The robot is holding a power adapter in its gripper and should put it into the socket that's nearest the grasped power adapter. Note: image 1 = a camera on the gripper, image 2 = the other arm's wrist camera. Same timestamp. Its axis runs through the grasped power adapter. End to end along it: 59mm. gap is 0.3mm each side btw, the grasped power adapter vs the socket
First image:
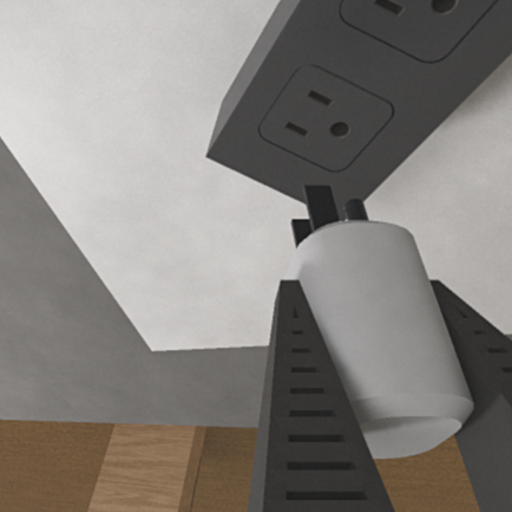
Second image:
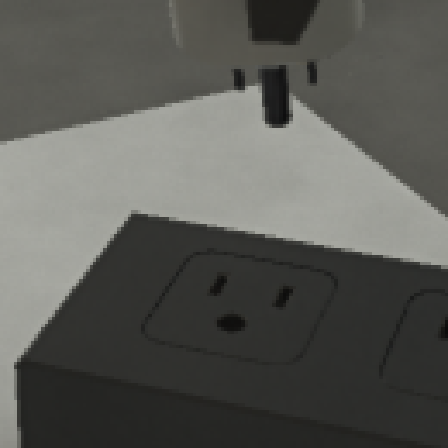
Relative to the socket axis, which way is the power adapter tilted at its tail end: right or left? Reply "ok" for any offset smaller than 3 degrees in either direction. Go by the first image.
right
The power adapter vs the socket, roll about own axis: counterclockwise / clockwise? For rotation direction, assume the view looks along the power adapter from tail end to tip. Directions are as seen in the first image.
counterclockwise
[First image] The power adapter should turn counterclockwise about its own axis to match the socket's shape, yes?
no
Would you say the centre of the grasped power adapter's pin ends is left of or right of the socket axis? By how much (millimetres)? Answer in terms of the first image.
right, 3.4 mm
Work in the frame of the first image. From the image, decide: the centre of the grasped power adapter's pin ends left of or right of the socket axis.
right
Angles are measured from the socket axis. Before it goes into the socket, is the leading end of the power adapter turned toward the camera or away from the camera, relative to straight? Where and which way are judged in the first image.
toward
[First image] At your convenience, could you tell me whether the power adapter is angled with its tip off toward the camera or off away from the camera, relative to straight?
Toward
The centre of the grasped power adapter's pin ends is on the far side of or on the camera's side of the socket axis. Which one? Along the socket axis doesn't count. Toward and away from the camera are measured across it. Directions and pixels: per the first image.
camera's side
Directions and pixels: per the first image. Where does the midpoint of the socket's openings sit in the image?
(323, 121)
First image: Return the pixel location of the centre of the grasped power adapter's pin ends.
(329, 203)
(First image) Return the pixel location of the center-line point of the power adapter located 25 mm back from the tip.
(352, 288)
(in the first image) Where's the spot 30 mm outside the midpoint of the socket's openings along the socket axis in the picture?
(317, 184)
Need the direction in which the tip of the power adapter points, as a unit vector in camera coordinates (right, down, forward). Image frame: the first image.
[0.00, -0.81, 0.58]
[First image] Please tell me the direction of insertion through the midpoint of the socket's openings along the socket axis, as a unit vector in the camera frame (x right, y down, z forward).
[0.27, -0.72, 0.64]
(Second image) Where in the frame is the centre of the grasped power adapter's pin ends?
(277, 97)
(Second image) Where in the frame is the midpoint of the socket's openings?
(241, 304)
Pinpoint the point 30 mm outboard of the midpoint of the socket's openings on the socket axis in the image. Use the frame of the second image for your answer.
(243, 160)
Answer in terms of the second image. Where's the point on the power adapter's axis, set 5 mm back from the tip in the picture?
(274, 75)
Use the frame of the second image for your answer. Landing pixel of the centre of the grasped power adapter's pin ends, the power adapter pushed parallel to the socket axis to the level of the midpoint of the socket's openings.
(273, 312)
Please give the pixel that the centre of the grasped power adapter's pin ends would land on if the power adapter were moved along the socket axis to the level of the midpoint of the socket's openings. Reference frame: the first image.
(336, 107)
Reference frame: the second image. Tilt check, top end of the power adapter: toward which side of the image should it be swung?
Right
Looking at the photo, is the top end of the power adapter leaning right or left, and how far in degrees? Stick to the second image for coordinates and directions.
Left, 6°
